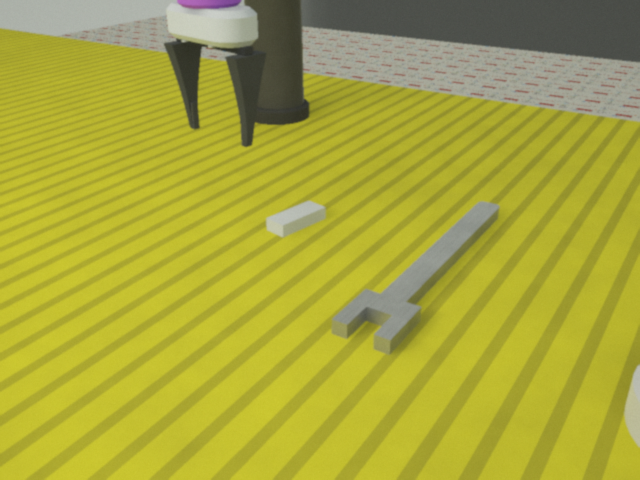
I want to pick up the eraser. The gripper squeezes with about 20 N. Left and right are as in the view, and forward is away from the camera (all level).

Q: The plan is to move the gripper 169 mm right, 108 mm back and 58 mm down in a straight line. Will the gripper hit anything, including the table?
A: No.
